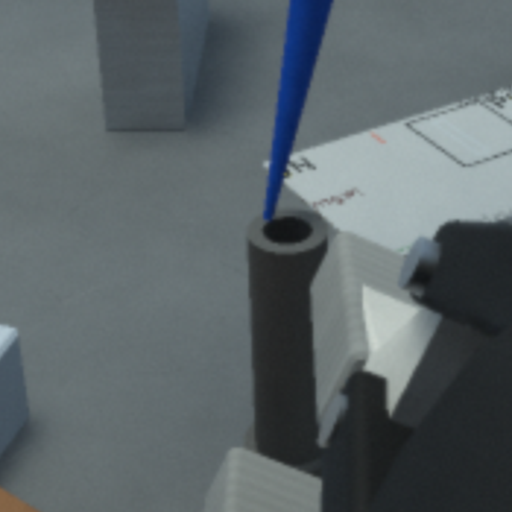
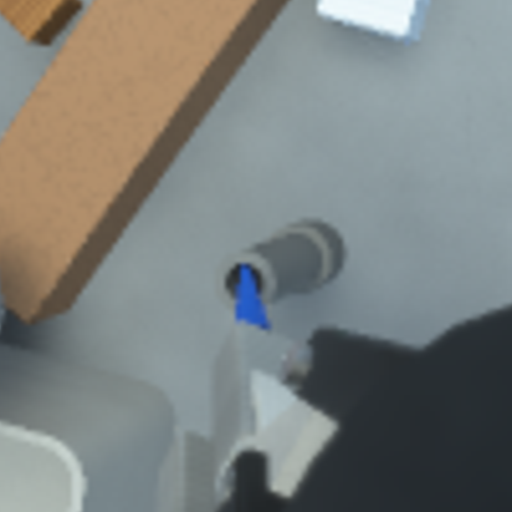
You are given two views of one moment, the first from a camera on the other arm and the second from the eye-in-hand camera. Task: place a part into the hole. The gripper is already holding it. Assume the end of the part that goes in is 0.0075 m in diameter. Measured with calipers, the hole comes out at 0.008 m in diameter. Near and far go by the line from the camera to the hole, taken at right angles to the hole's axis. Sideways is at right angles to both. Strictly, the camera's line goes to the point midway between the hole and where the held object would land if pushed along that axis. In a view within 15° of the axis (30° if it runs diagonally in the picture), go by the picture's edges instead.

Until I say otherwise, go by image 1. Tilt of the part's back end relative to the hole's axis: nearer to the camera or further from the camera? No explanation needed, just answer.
further

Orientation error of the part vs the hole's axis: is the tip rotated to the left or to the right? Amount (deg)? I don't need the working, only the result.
left, 12.4°
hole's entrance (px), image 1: (287, 230)
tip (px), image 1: (267, 219)
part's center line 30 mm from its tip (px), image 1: (304, 33)
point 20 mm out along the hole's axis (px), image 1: (284, 118)
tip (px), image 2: (245, 268)
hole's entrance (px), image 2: (244, 282)
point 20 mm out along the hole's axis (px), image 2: (213, 296)
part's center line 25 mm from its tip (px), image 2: (249, 312)
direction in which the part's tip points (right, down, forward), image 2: [-0.07, -0.26, 0.96]
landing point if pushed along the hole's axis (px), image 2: (247, 267)
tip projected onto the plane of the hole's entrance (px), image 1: (268, 228)

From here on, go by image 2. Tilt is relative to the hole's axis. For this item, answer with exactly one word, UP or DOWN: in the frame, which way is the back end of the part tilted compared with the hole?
DOWN

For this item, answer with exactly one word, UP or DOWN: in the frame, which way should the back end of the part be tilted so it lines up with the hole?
UP
